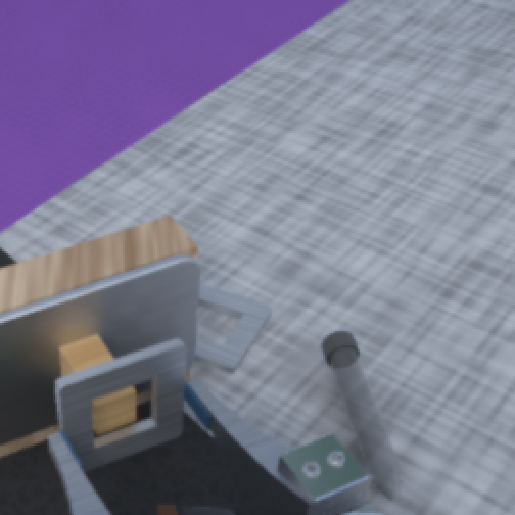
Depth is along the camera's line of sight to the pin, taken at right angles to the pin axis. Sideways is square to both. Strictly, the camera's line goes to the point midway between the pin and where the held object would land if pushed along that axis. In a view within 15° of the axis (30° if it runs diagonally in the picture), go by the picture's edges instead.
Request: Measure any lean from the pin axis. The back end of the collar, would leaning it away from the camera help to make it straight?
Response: Yes
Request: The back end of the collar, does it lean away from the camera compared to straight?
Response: No
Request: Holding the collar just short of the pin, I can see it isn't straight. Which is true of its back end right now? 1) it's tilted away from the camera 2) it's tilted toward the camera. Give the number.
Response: 2
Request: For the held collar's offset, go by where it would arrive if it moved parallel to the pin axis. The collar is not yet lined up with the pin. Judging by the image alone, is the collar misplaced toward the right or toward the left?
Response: Toward the right
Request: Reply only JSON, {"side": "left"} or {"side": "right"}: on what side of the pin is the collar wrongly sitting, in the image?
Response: {"side": "right"}
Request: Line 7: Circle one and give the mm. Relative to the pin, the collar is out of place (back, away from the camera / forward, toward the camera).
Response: Forward, toward the camera, 5.8 mm
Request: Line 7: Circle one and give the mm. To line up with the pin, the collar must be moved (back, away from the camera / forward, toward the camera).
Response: Back, away from the camera, 5.8 mm
